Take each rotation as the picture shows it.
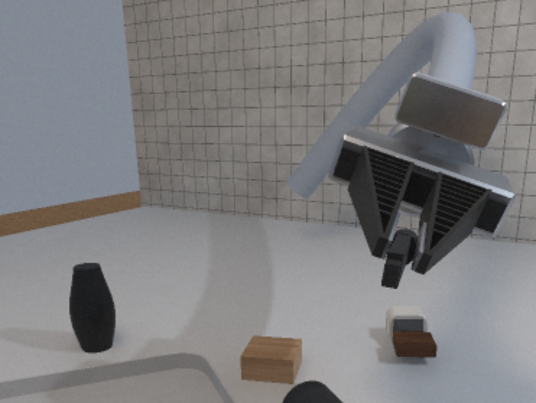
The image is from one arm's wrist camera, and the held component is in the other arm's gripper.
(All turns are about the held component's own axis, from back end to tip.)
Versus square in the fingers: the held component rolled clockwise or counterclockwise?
counterclockwise
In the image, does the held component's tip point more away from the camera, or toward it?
toward
